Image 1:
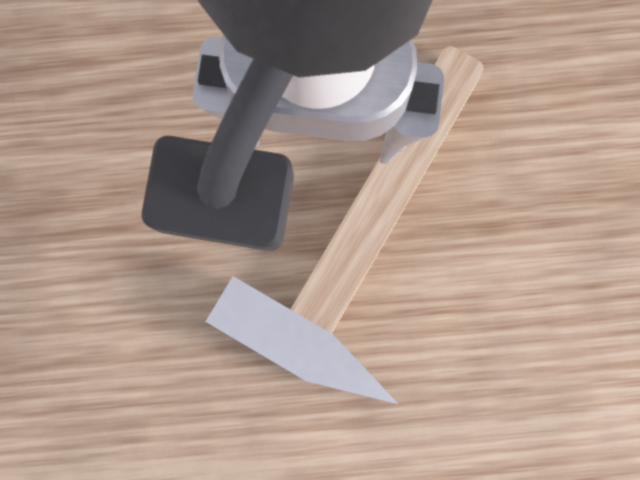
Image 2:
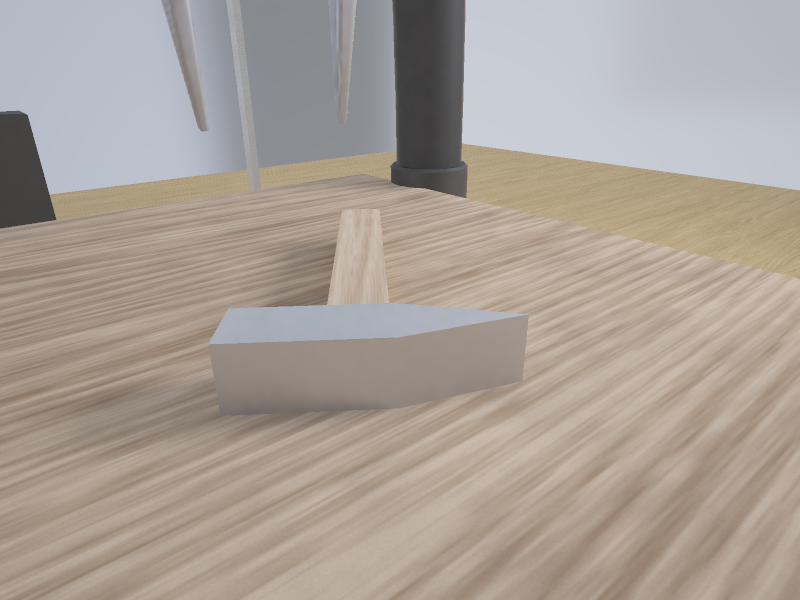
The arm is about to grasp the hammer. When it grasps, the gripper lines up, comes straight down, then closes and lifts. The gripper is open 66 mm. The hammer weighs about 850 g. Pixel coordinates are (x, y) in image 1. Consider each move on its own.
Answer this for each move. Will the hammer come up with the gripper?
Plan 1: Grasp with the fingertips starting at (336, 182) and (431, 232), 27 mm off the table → No
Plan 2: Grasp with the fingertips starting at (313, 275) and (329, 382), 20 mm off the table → No
